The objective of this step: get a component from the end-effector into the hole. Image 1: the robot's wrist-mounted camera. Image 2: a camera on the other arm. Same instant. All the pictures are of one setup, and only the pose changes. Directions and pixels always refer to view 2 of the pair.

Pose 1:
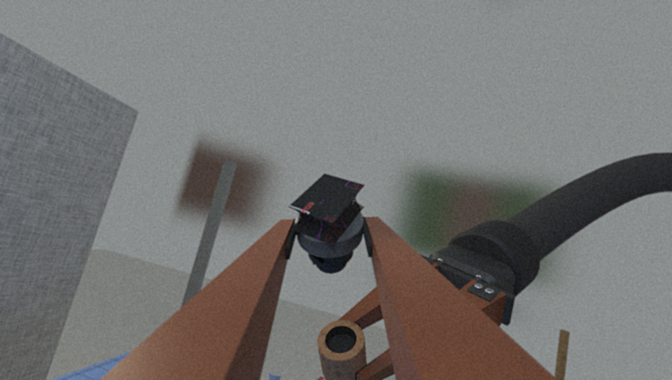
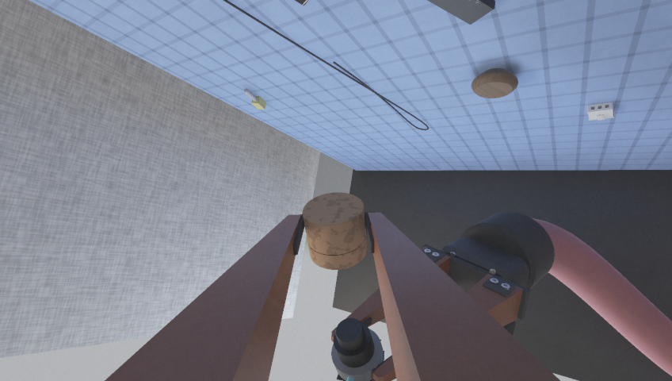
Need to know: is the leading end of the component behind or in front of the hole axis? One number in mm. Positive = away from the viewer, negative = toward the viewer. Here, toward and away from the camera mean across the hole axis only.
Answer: -0.3
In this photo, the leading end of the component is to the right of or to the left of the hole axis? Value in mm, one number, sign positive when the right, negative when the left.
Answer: 0.2
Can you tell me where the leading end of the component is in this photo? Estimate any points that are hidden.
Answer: (348,329)
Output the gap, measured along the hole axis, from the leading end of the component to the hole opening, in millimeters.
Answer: 55.2

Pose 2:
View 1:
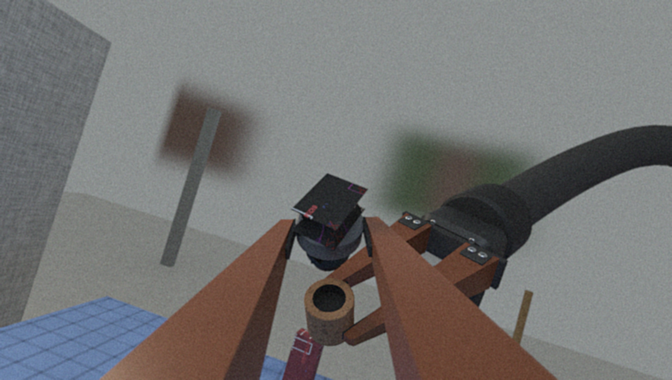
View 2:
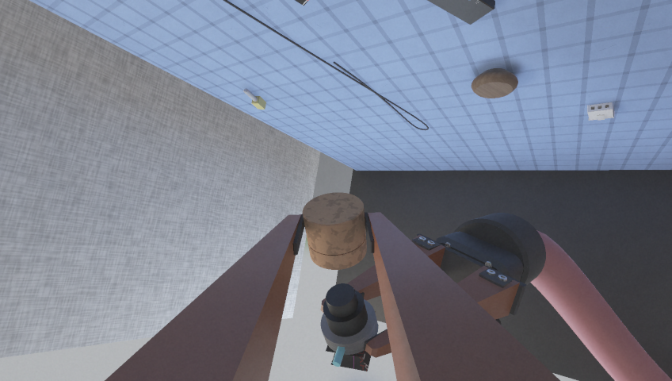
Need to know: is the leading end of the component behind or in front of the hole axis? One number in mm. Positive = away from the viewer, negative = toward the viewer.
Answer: -1.6
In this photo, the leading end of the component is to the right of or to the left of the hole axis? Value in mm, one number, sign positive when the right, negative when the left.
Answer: -2.0
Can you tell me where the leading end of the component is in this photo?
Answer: (340,294)
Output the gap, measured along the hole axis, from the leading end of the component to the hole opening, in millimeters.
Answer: 26.6

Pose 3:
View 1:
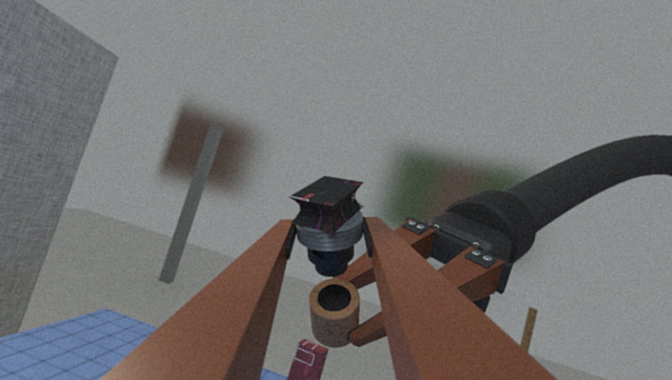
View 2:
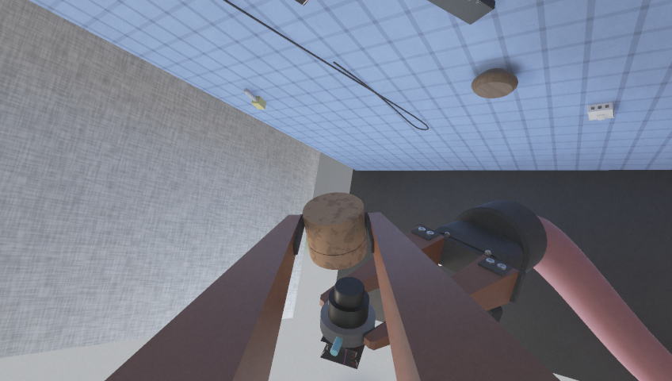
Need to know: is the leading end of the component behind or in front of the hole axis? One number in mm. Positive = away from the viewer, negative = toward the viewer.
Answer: 3.4
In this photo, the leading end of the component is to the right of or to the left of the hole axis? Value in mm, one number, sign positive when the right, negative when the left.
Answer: 3.4
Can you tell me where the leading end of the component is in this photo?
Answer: (349,285)
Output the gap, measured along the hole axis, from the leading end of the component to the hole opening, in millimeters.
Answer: 26.6
